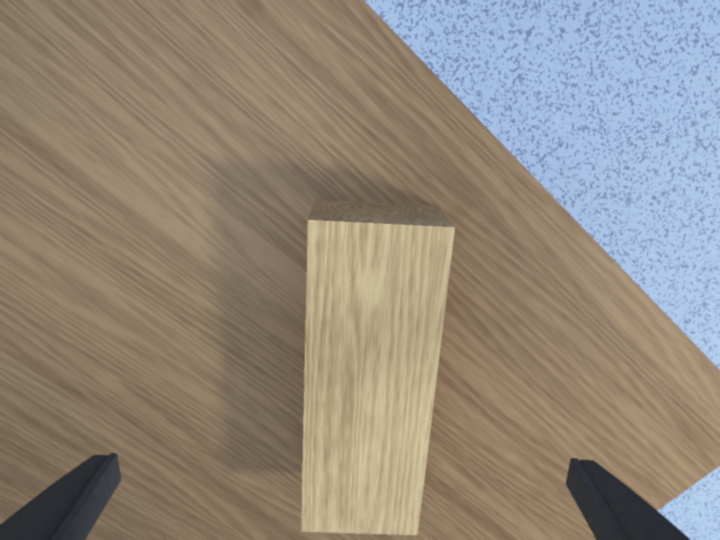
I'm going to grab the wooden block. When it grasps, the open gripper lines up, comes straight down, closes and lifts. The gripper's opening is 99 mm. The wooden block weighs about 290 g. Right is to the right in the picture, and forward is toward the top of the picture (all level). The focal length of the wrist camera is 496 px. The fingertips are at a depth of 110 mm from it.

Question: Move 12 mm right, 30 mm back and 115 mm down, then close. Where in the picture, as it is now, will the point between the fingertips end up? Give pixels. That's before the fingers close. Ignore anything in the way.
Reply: [376, 343]

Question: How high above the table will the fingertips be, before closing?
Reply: 46 mm

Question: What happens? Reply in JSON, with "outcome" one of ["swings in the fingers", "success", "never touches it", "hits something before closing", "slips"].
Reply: {"outcome": "never touches it"}

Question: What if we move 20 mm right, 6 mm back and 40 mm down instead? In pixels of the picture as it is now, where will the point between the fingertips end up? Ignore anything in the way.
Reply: [415, 389]

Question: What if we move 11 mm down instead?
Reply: [346, 437]

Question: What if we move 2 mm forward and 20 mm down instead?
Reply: [346, 407]

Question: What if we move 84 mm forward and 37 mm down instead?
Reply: [344, 66]
